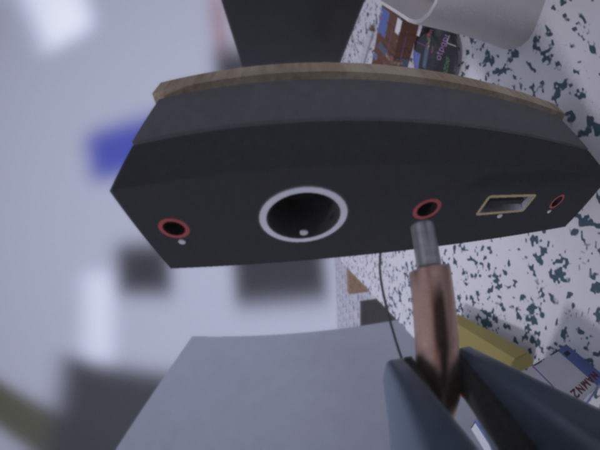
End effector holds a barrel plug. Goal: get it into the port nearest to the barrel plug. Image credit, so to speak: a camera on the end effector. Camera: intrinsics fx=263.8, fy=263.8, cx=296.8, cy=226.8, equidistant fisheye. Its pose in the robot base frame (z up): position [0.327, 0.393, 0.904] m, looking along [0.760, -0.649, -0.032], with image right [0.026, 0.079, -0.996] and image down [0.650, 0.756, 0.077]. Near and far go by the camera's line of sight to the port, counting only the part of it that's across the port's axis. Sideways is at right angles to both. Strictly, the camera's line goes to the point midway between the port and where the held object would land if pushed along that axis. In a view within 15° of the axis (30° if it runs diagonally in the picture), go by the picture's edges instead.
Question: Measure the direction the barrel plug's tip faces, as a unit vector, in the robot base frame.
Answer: [-0.29, -0.95, -0.08]

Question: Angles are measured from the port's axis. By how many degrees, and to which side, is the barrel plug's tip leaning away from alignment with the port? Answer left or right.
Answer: 11 degrees, right

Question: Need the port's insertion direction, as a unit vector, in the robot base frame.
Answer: [-0.09, -1.00, 0.00]

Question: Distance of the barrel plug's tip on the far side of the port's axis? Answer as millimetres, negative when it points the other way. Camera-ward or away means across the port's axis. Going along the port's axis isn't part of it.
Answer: -9.5

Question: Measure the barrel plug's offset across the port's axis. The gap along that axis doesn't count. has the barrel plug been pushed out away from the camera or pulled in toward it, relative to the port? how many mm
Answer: pulled in toward the camera, 9.5 mm

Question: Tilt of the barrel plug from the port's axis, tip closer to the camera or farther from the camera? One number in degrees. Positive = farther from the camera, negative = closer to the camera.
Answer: -7

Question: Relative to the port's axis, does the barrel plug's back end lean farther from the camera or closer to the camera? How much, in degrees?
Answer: 7 degrees farther

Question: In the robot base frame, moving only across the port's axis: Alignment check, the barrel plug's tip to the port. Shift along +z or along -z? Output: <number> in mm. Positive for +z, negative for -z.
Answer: -7.6

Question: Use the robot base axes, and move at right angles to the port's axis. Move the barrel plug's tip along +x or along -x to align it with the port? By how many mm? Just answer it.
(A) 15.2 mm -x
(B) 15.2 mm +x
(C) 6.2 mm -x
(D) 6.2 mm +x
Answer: D

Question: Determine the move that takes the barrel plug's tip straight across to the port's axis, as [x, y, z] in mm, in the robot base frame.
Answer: [6.2, -0.6, -7.6]

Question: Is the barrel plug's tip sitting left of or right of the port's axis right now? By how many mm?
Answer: 2.6 mm left

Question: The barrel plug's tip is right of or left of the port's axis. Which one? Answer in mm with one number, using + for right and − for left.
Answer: -2.6

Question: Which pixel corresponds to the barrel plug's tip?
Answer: (421, 222)

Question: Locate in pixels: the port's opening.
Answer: (427, 209)

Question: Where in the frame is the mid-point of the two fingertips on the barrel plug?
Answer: (427, 362)

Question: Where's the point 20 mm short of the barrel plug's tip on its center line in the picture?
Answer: (434, 313)

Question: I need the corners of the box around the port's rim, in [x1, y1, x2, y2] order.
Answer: [416, 201, 437, 216]

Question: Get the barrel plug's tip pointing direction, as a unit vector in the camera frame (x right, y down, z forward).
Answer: [0.00, -0.91, 0.41]

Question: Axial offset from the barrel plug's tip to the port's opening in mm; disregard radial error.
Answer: 8.4 mm

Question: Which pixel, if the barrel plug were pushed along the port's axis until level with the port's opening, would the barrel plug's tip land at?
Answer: (409, 194)

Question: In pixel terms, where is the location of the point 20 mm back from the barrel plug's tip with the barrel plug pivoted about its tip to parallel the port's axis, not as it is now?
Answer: (451, 307)

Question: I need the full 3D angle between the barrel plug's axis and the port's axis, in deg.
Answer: 12

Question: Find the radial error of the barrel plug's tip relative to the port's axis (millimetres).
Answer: 9.9
